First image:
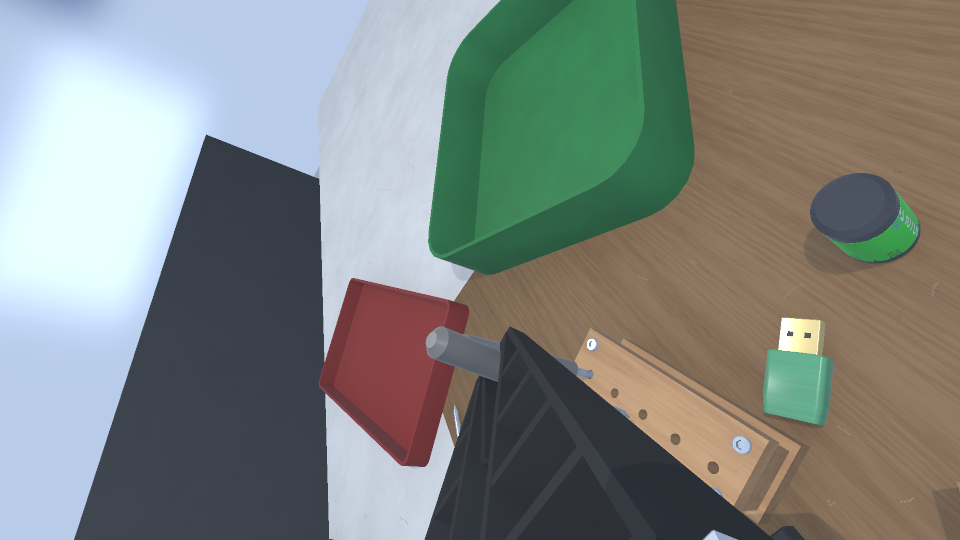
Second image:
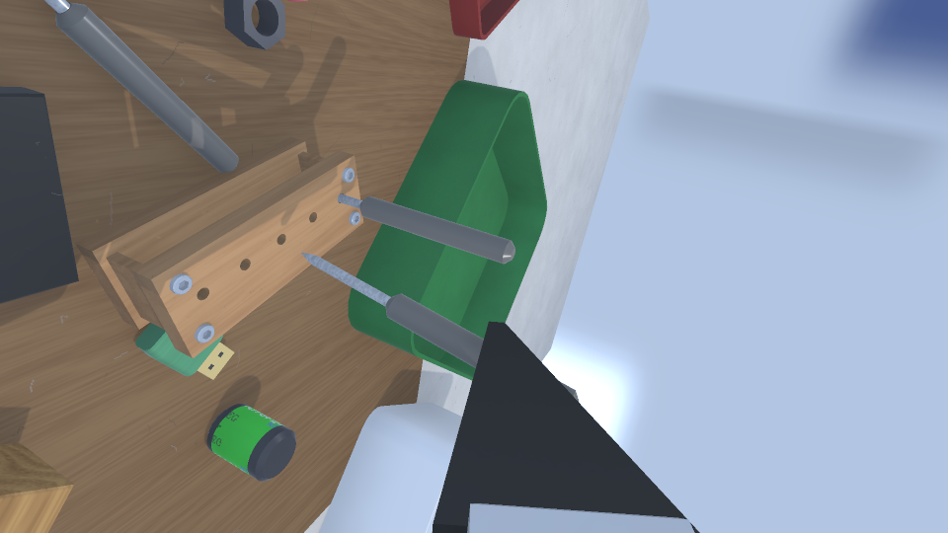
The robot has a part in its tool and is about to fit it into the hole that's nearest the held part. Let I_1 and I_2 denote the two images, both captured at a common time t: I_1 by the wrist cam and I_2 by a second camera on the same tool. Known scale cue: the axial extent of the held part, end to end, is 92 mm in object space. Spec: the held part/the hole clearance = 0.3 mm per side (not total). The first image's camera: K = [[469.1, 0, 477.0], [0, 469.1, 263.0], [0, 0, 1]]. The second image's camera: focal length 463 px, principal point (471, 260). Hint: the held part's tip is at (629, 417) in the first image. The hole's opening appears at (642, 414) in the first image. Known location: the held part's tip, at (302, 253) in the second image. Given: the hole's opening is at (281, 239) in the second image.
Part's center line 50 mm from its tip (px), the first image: (540, 382)
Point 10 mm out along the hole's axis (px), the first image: (626, 411)
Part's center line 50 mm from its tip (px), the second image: (438, 330)
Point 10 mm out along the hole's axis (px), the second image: (305, 248)
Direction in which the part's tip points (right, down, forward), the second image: [-0.86, -0.43, 0.27]
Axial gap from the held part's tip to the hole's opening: 11.2 mm
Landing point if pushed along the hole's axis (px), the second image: (274, 242)
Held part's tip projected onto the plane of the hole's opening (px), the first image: (648, 420)

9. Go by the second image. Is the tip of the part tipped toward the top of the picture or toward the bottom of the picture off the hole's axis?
Up

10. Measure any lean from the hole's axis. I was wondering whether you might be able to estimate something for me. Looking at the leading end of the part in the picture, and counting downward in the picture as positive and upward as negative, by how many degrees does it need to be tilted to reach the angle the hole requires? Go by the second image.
+7.2°

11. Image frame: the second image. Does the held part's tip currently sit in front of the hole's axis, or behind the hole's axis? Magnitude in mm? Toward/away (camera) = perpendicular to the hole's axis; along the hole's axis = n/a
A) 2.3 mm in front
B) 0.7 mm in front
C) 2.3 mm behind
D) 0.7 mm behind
A

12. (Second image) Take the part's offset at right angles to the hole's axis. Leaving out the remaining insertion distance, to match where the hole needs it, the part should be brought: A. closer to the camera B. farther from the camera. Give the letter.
B

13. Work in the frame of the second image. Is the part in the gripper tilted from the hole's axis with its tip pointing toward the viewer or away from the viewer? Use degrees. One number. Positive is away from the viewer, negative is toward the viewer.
-4.4

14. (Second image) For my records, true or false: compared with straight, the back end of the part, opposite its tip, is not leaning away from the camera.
False
